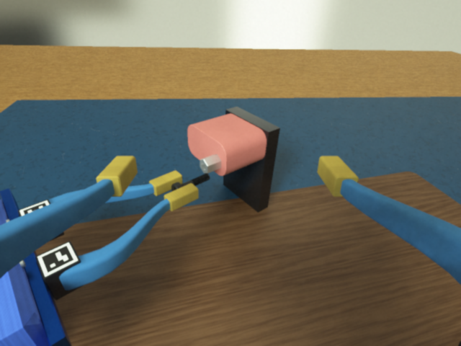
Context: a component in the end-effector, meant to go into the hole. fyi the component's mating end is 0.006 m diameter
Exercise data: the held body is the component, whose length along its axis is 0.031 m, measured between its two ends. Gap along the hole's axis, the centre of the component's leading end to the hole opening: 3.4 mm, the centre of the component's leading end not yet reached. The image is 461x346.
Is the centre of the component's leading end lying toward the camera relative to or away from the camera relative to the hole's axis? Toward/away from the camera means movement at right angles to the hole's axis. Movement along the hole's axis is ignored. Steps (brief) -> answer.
Tip at (207, 176), hole at (203, 166)
Gap along the axis ≈ 3.4 mm
Pushed straight in, it lands at (211, 174)
Its miss has a component of 4.0 px toward the camera
Scale that way ≈ 0.58 px/mm
Offset = 4.0 / 0.58 = 6.9 mm
Answer: toward
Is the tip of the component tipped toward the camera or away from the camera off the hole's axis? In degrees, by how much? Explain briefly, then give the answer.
If it were straight, the component would be seen about 62° from end-on
It's seen about 60° from end-on
Its rear end leans 62 - 60 = 2° toward the camera, so its tip points away from the camera
Answer: away, 2°
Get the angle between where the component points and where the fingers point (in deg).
0°
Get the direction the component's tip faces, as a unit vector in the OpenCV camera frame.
[0.76, -0.35, 0.55]
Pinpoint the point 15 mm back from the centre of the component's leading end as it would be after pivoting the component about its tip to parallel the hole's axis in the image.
(191, 182)
